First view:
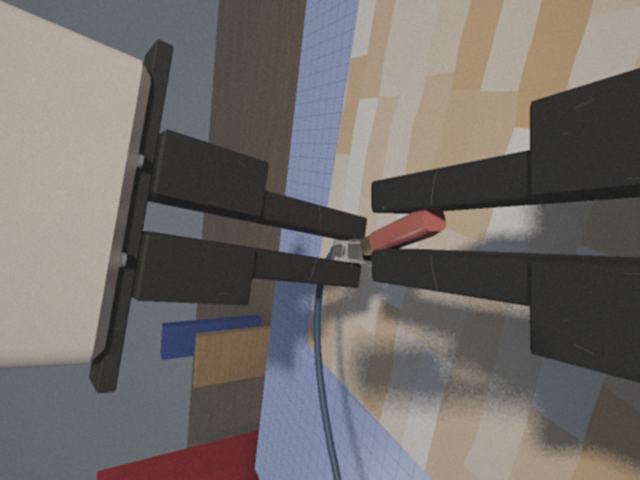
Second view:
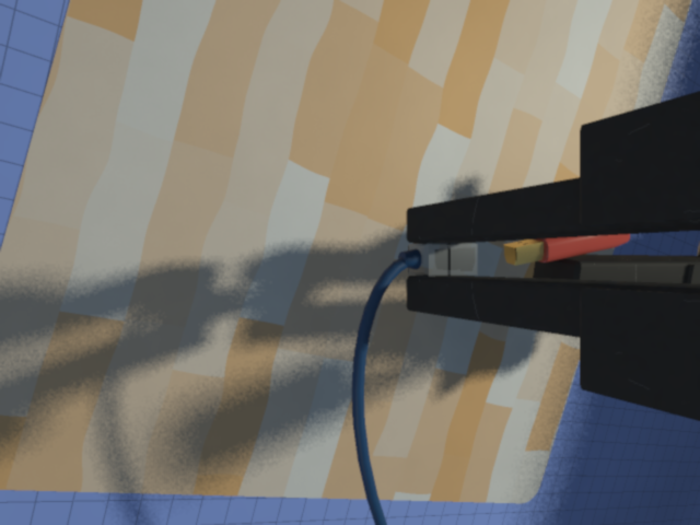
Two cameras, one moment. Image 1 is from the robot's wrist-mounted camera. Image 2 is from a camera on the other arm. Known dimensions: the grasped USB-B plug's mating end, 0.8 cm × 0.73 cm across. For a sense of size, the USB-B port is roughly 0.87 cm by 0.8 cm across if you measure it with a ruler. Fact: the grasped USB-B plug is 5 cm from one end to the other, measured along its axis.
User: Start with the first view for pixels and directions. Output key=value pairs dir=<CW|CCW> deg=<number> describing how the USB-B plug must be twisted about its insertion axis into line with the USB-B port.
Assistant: dir=CW deg=9

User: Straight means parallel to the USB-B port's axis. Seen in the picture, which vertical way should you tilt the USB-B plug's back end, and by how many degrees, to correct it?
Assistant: Down, 12°

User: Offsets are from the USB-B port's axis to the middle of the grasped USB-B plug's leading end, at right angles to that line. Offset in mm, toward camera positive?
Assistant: 10.8 mm

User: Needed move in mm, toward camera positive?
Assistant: -10.8 mm

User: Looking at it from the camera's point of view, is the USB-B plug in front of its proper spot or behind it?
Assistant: front

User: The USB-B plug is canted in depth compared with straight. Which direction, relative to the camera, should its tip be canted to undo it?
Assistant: Toward the camera

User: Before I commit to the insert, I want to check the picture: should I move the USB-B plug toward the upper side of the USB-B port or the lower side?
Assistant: Move it toward the lower side in the picture.
